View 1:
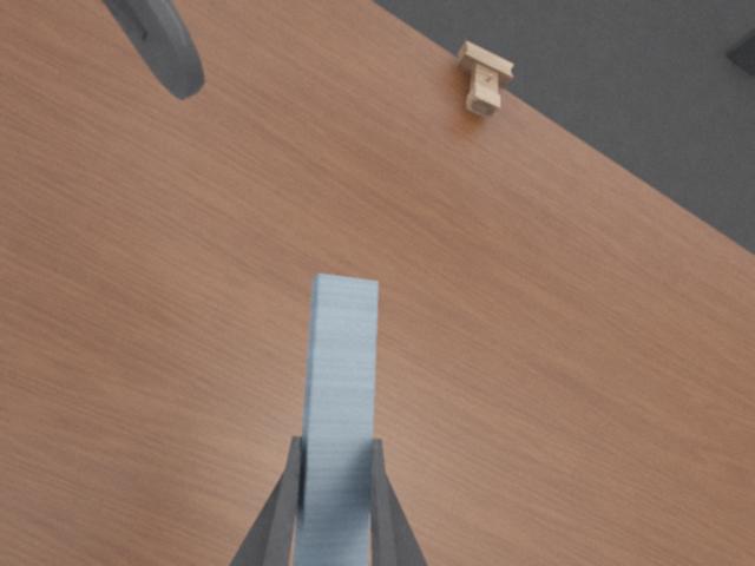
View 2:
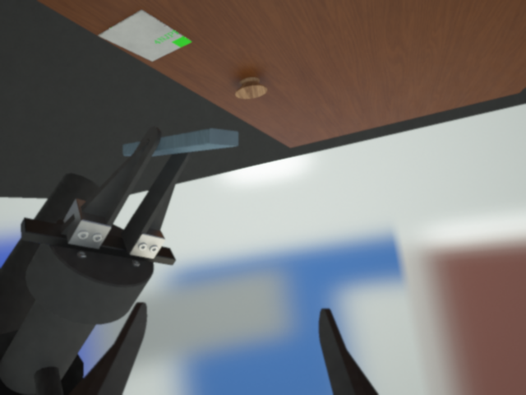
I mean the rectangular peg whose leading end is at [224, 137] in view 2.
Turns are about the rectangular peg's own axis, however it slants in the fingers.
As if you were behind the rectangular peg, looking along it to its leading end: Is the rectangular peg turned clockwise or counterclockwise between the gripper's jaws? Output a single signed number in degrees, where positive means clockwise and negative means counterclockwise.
18.6
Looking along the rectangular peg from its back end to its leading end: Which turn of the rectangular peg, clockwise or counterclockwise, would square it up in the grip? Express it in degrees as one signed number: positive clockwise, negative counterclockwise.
-18.6
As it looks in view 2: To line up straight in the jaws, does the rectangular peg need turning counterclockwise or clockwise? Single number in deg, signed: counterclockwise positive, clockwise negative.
-18.6
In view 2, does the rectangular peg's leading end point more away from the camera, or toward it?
Toward
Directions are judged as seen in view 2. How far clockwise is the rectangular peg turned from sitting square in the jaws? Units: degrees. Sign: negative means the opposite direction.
-18.6
